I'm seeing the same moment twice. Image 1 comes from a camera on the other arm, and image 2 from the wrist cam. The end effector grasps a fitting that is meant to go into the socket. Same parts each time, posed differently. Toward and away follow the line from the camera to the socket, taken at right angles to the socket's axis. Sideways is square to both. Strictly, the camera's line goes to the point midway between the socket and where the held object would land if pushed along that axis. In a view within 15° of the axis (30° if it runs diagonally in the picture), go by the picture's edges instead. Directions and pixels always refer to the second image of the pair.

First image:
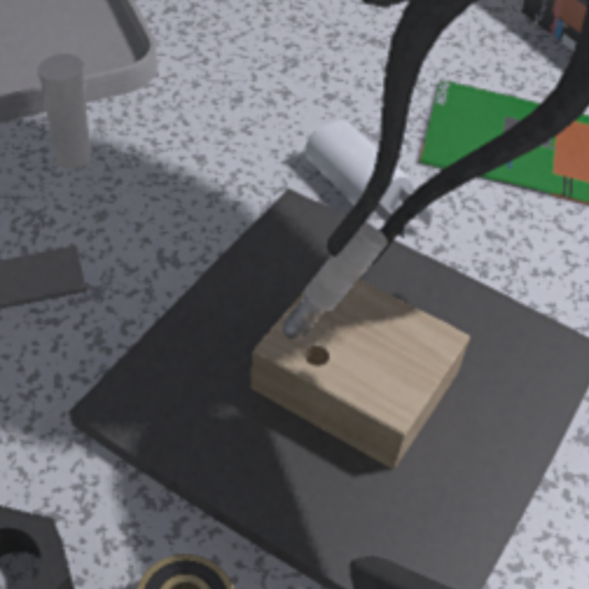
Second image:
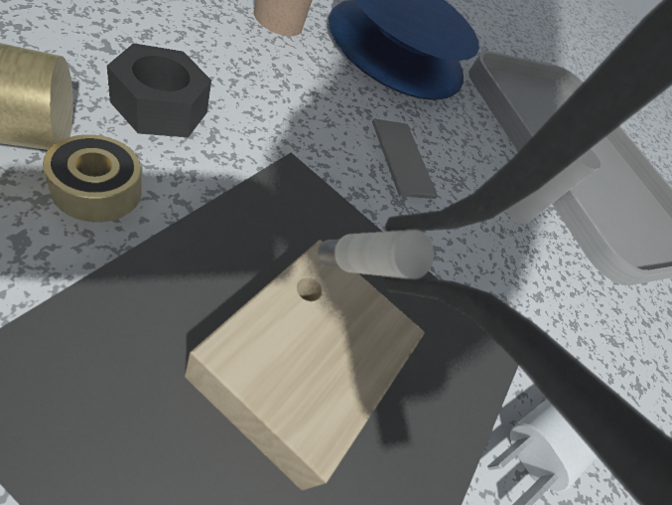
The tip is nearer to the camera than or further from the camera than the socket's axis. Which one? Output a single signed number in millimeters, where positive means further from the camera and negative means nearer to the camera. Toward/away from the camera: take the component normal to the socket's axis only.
8.2

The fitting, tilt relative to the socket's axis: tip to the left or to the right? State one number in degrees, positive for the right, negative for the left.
-22

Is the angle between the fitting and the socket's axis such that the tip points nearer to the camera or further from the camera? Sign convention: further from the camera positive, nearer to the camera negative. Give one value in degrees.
25

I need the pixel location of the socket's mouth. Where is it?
[309, 289]

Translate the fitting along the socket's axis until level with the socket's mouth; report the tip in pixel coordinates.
[317, 267]

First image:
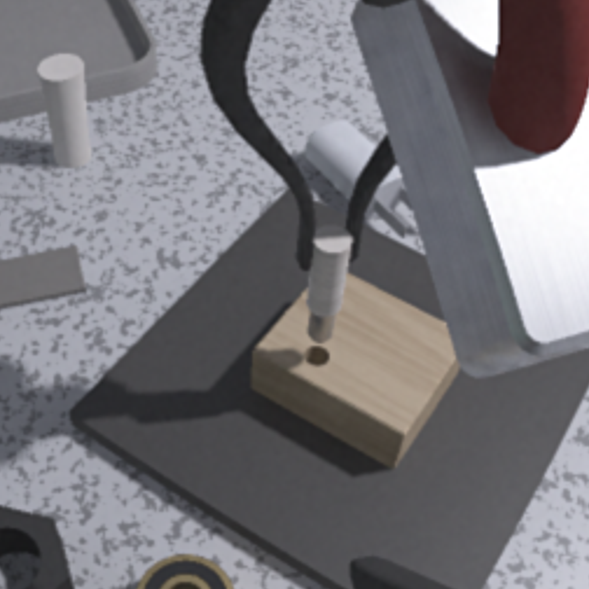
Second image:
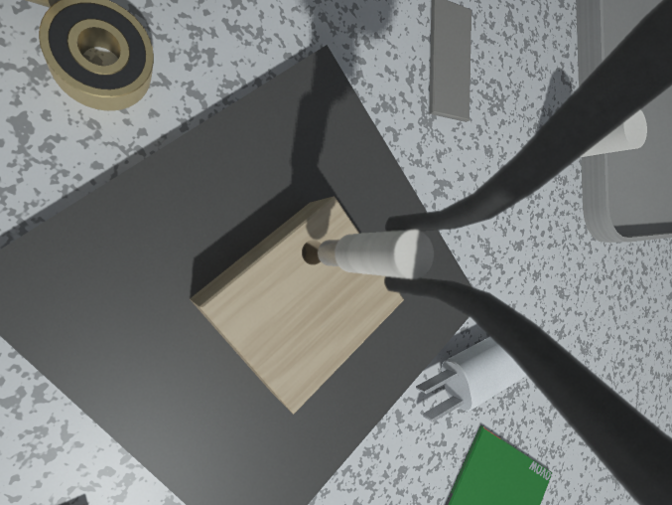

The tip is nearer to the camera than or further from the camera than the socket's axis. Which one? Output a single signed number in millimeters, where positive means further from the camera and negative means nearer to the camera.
0.0

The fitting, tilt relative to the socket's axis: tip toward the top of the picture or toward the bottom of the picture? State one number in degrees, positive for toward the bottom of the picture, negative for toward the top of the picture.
0

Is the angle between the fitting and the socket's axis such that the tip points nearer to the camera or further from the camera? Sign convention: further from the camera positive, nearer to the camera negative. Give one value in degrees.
0

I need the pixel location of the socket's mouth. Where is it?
[313, 252]

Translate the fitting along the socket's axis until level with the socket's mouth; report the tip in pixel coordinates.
[313, 252]

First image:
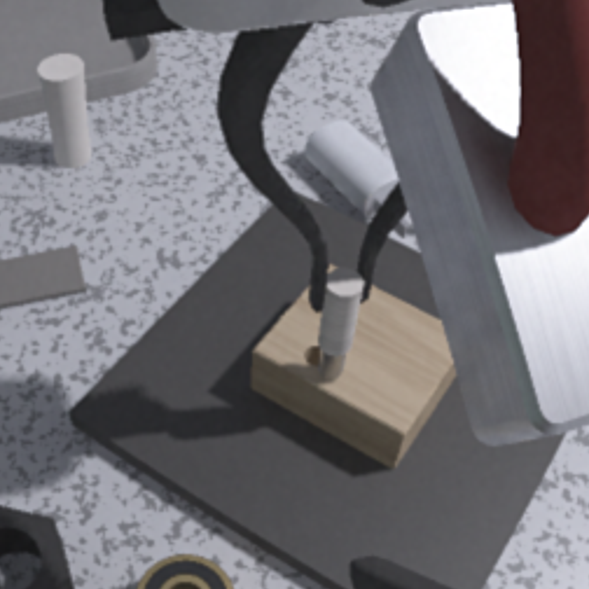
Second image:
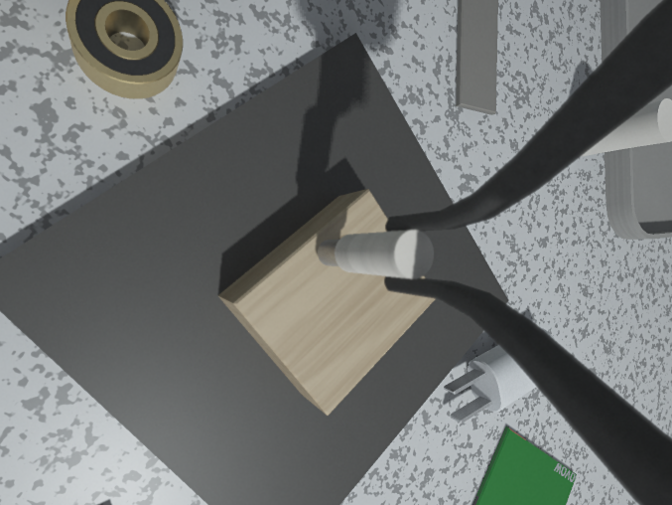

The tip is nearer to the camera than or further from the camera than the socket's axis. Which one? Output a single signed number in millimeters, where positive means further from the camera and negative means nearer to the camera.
-6.9

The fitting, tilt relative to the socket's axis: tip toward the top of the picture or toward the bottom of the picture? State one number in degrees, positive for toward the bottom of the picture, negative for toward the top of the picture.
0

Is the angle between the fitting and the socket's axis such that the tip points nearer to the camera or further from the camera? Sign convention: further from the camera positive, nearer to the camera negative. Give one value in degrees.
0

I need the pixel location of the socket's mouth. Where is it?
[347, 247]

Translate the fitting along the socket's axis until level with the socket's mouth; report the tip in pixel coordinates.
[326, 252]

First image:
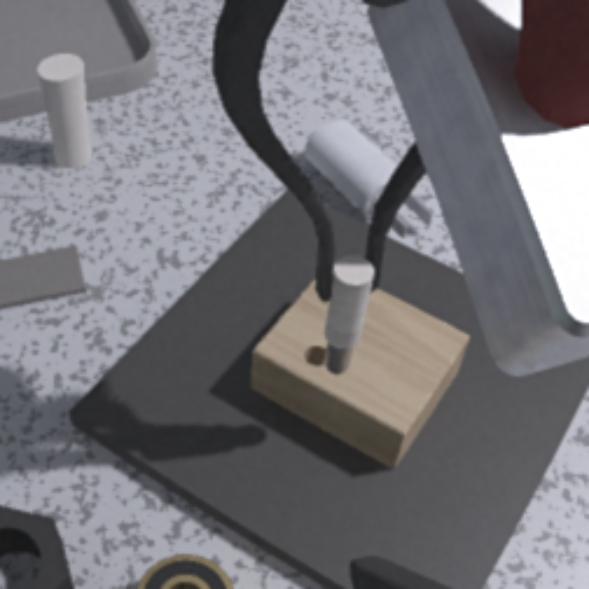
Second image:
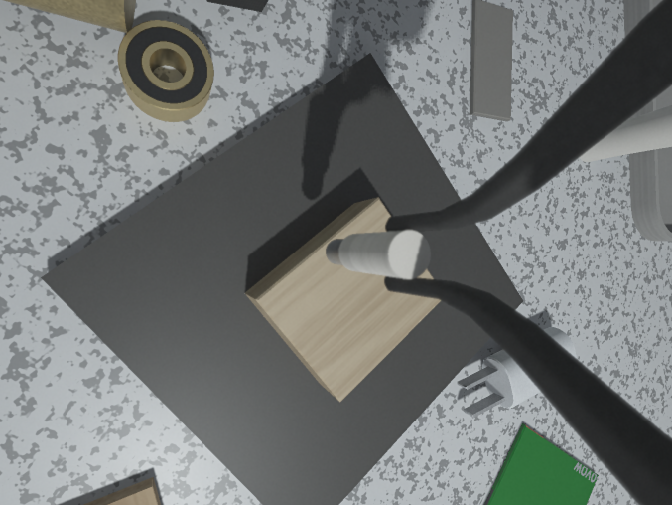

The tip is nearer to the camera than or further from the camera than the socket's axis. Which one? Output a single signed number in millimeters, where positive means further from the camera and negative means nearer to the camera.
-12.4

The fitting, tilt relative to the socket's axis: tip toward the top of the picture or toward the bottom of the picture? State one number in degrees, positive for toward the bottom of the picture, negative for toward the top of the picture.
-1

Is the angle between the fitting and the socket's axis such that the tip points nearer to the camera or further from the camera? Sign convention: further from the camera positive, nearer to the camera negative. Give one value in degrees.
0

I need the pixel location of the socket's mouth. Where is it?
[358, 250]

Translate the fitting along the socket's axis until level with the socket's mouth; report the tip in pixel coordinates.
[322, 251]

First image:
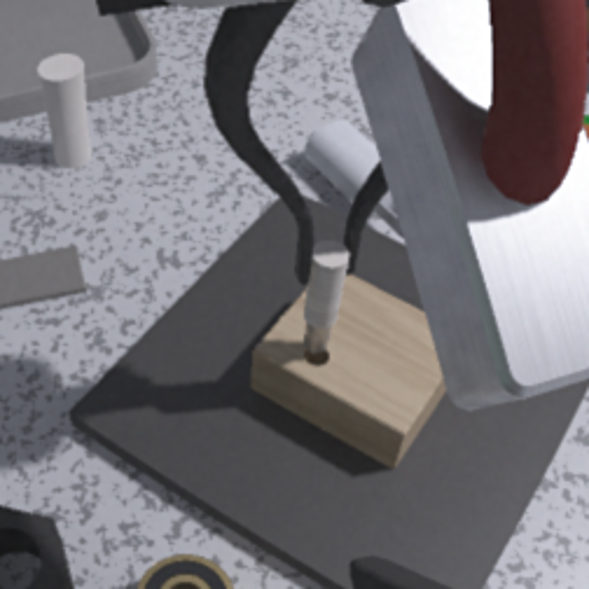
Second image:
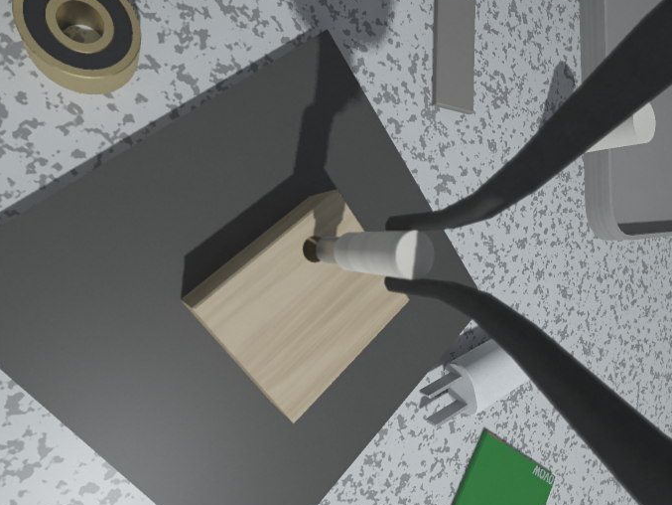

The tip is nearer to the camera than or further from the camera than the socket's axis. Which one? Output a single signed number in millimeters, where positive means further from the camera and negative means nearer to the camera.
2.4

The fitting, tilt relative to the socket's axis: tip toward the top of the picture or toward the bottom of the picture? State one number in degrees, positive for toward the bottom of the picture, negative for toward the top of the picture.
-1

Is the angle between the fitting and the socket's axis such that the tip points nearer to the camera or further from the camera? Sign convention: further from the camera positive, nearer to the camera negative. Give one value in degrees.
0

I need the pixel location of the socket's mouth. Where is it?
[314, 249]

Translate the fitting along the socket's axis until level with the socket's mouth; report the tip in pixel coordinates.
[322, 249]

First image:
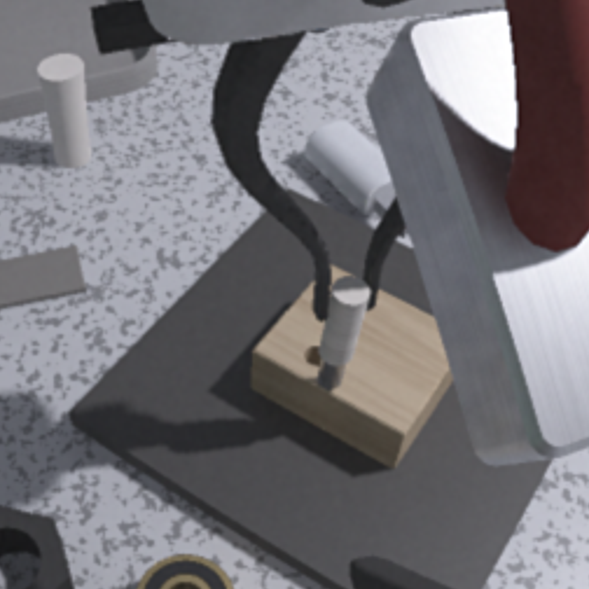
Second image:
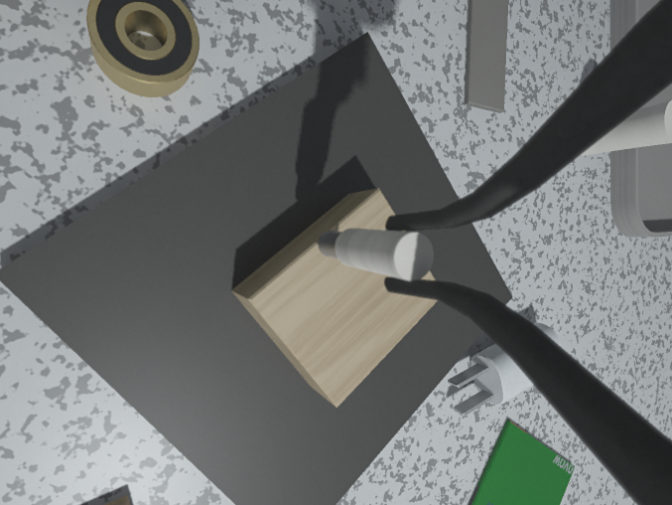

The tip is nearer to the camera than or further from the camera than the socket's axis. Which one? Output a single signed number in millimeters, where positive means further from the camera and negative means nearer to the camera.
-11.1

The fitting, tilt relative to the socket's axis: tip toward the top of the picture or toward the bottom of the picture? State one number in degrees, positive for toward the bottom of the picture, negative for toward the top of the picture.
-3

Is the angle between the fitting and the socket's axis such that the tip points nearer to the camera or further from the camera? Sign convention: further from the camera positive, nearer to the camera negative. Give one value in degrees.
0

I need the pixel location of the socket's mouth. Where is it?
[358, 245]

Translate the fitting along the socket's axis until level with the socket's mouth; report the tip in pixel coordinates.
[324, 243]
